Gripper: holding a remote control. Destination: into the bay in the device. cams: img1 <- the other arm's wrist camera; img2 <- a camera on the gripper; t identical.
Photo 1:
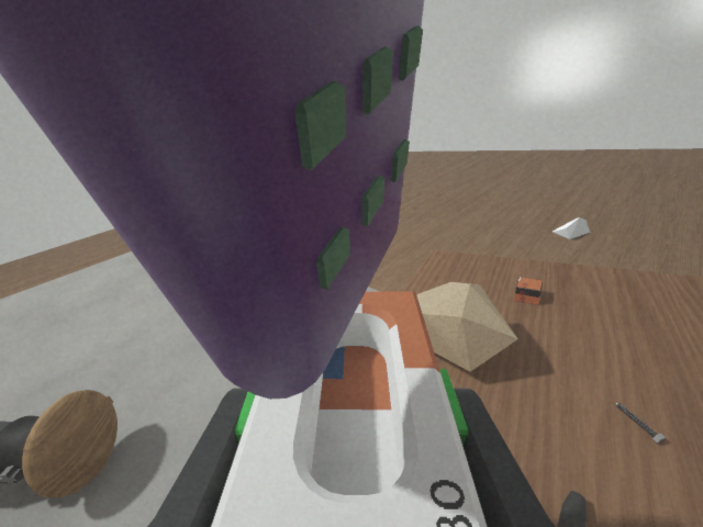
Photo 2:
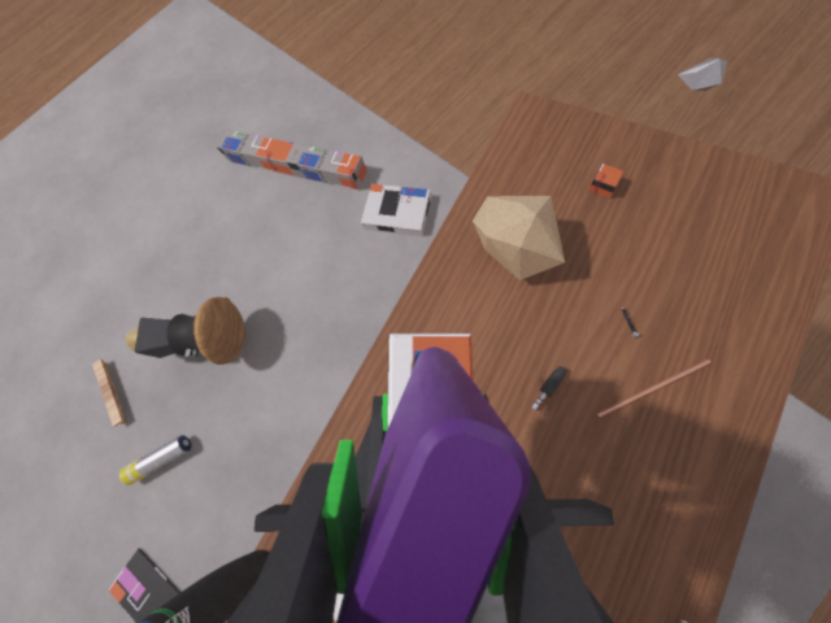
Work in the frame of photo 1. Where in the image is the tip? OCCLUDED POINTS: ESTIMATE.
(324, 279)
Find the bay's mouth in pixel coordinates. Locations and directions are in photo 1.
(355, 371)
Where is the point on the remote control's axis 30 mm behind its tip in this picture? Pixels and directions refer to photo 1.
(296, 59)
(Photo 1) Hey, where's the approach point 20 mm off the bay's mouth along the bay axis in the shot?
(356, 282)
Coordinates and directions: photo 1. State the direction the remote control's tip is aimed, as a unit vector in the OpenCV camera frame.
[0.02, 0.69, 0.72]
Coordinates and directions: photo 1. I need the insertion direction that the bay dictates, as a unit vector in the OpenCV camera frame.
[0.00, 0.88, 0.48]
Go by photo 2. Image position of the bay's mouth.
(433, 403)
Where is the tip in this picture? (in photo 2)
(422, 401)
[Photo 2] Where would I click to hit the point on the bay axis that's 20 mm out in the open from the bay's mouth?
(436, 400)
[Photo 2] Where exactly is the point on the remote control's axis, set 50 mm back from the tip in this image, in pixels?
(423, 463)
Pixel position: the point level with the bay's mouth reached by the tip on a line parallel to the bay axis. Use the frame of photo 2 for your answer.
(420, 404)
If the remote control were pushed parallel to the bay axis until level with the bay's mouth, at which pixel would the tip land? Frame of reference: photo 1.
(329, 371)
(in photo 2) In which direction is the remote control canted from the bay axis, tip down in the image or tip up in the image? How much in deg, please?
Up, 18°
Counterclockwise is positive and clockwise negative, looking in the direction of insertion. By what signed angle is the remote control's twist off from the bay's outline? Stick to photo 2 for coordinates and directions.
-23°
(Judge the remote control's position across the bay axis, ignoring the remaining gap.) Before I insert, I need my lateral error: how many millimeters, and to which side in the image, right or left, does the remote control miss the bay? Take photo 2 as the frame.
5.1 mm, left
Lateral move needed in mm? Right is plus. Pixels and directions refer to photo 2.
5.1 mm
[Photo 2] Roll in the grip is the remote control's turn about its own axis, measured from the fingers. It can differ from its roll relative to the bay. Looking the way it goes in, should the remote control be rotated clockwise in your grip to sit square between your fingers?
No
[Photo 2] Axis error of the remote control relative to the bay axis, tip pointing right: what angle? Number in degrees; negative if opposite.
1
